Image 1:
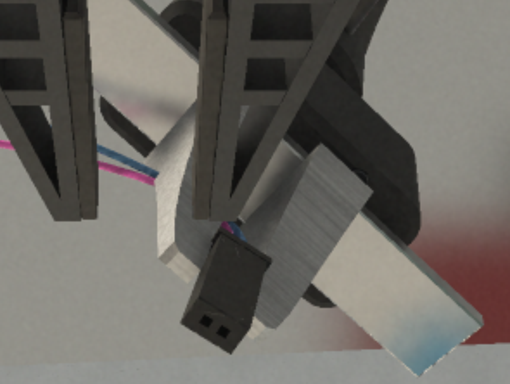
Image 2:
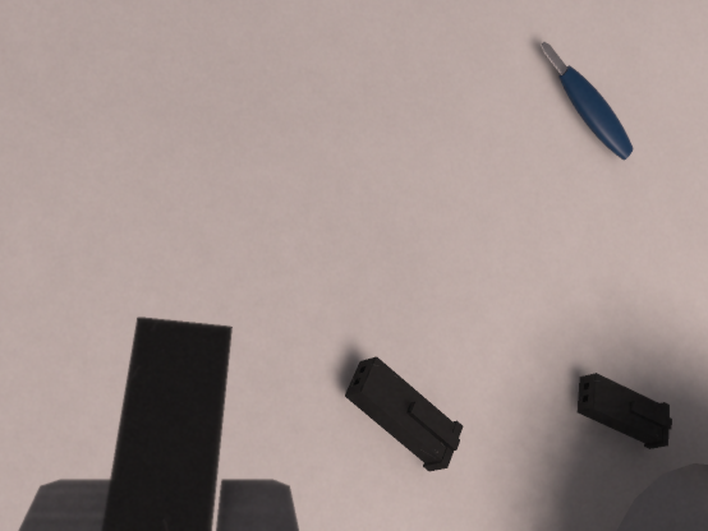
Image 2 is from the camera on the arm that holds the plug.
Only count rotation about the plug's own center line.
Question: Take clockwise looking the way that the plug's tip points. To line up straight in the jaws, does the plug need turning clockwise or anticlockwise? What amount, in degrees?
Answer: 10° anticlockwise
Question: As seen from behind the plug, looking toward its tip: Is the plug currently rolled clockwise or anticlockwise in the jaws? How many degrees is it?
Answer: 10° clockwise
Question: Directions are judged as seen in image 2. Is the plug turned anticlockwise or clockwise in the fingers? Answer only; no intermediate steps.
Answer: Clockwise
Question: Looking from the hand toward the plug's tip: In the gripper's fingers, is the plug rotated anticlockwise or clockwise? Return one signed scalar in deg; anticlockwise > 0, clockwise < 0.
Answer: -10
